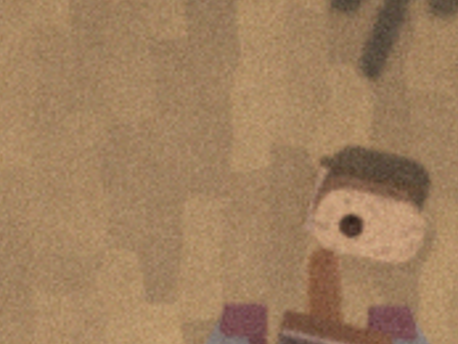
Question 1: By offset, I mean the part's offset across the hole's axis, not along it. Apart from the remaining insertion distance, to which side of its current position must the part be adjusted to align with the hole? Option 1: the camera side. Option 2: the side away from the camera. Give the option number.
2

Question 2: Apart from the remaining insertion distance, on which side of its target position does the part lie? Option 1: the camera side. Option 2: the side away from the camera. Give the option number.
1

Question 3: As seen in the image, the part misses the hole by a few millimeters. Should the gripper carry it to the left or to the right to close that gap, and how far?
To the right, 9.2 mm

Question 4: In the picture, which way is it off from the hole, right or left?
left

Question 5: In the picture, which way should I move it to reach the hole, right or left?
right

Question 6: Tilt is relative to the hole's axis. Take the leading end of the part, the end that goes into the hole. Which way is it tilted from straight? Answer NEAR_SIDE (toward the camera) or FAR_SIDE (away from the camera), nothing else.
FAR_SIDE

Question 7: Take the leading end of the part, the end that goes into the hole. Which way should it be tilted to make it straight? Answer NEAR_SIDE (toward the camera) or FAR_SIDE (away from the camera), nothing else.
NEAR_SIDE

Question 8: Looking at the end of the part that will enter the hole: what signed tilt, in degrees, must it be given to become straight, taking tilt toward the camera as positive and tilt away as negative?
3.7°
